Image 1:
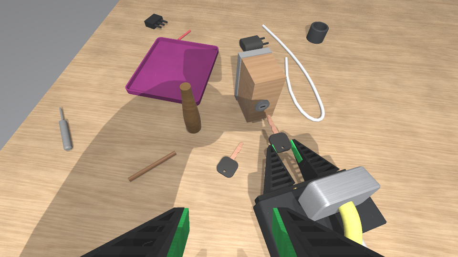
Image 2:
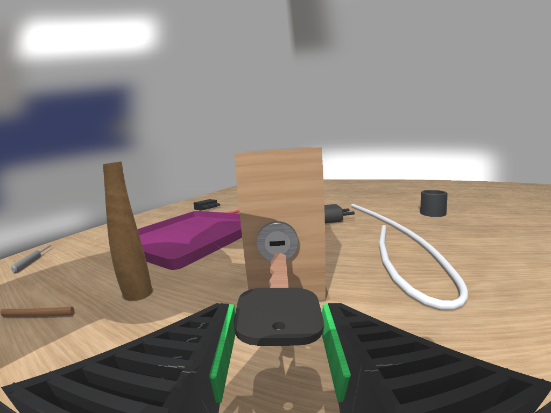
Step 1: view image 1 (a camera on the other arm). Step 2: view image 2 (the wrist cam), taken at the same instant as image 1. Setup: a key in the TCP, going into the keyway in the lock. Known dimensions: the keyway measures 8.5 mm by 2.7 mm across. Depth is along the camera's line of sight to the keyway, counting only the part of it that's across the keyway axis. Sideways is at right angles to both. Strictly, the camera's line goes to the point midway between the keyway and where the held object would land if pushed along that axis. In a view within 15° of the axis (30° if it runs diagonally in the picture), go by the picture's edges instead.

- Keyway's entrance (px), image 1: [262, 106]
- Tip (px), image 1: [266, 114]
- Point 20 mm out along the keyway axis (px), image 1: [268, 116]
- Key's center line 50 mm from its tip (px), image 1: [280, 144]
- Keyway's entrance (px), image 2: [277, 243]
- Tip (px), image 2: [277, 254]
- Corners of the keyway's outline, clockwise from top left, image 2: [269, 241], [285, 240], [285, 245], [269, 246]
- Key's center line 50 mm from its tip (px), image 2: [278, 318]
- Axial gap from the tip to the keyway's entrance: 16.1 mm
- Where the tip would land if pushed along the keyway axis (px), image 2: [277, 243]
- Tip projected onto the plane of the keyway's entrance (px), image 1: [262, 106]
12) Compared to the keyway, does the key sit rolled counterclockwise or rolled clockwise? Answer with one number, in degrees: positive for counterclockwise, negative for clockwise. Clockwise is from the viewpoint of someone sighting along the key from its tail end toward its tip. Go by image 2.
-4
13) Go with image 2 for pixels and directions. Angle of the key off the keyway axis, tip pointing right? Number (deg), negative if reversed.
0
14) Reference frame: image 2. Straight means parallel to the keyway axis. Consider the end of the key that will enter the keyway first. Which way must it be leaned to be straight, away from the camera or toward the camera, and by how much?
Away from the camera, 3°
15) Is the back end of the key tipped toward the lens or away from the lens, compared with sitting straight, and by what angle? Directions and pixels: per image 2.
Away from the lens, 3°
